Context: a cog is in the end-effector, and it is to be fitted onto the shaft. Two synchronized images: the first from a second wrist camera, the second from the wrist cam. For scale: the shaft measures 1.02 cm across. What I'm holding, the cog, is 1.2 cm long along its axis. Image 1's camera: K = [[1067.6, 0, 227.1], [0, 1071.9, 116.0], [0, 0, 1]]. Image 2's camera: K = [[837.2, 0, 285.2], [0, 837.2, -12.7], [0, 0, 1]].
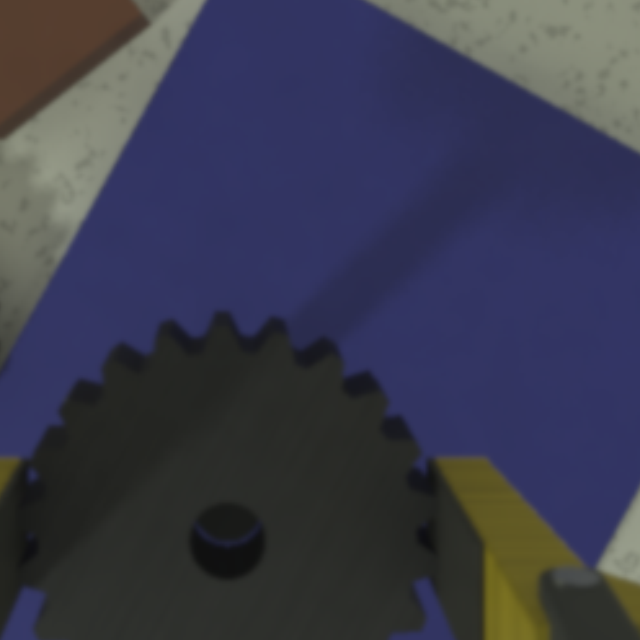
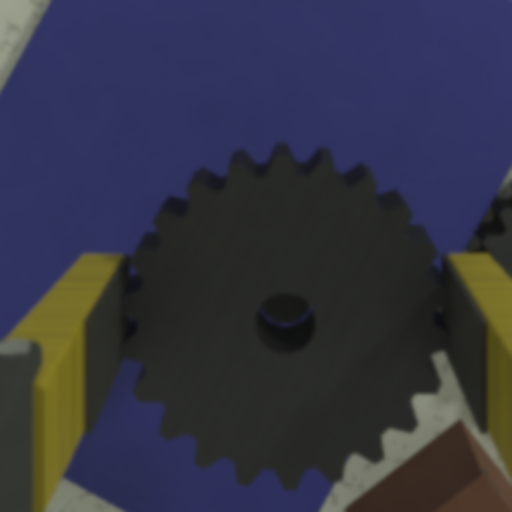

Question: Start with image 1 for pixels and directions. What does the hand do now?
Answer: It's lined up and straight, so guide it straight on.
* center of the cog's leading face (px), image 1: [227, 508]
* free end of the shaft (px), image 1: [227, 508]
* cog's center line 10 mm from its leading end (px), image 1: [227, 535]
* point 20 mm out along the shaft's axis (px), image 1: [227, 565]
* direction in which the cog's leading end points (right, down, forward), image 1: [0.00, 0.00, 1.00]
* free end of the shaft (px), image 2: [285, 297]
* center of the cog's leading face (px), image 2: [285, 297]
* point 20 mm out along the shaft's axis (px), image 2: [285, 342]
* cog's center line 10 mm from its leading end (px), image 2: [285, 318]
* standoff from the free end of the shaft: 0.2 mm
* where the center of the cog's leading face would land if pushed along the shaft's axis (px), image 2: [285, 297]
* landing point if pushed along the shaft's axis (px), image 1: [227, 508]
